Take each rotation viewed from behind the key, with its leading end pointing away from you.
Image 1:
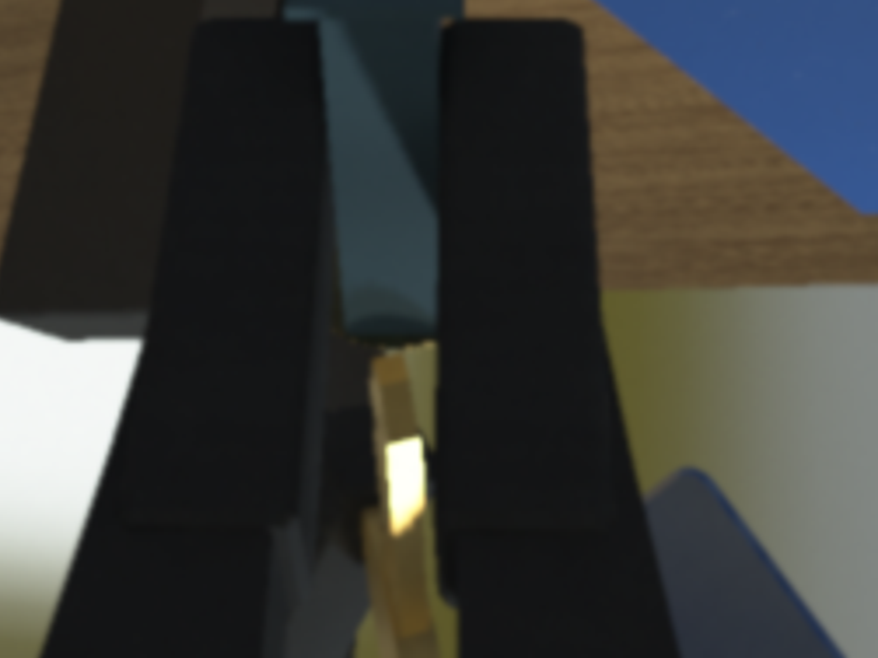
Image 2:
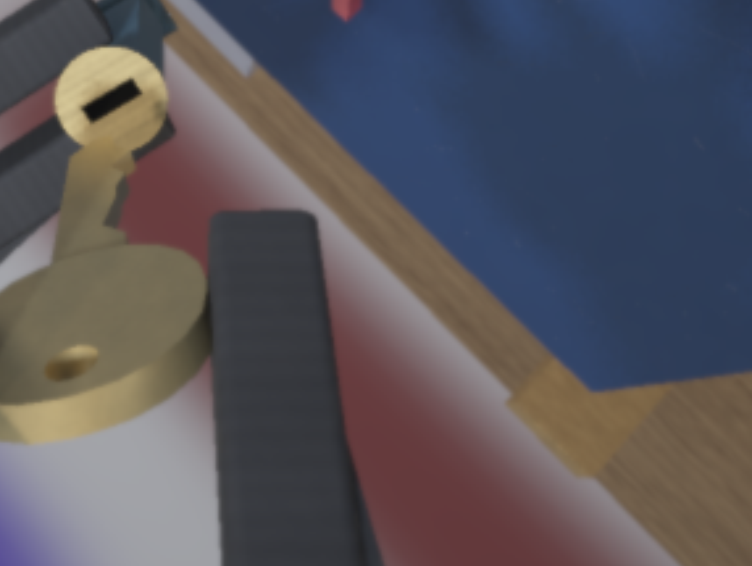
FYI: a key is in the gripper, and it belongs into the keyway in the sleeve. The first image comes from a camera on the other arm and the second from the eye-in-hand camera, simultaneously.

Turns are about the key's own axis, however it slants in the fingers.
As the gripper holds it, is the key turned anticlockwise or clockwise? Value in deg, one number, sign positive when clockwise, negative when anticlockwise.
-16
